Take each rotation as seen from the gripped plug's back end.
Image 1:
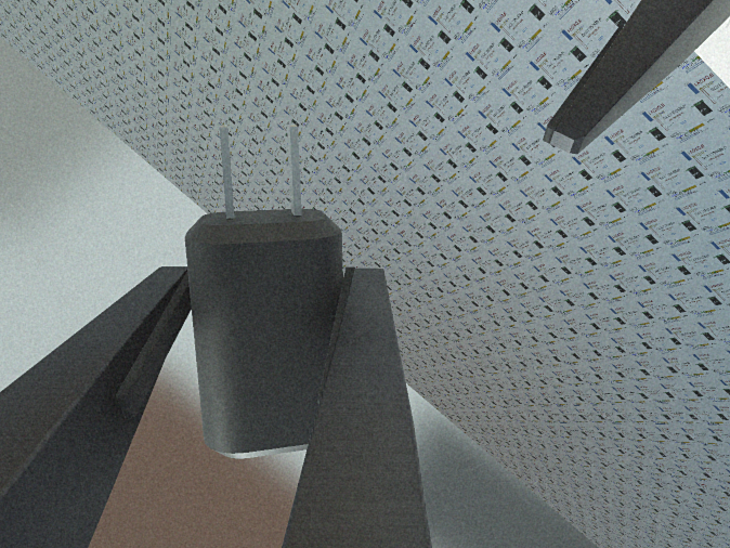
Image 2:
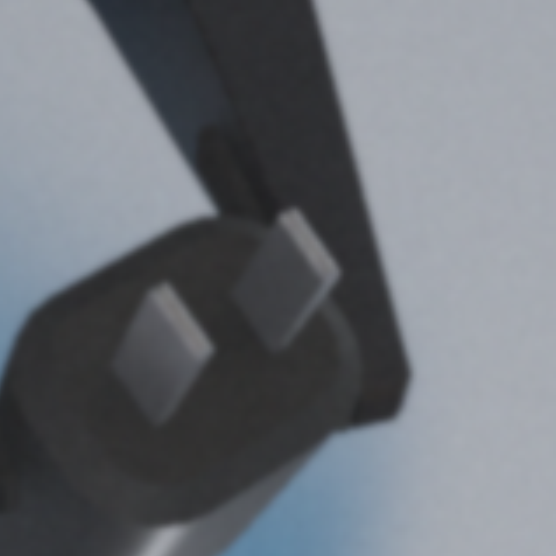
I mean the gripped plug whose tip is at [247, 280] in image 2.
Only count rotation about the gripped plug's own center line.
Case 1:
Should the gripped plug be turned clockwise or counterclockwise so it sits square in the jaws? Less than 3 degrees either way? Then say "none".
counterclockwise

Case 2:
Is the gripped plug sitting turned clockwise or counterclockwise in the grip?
clockwise
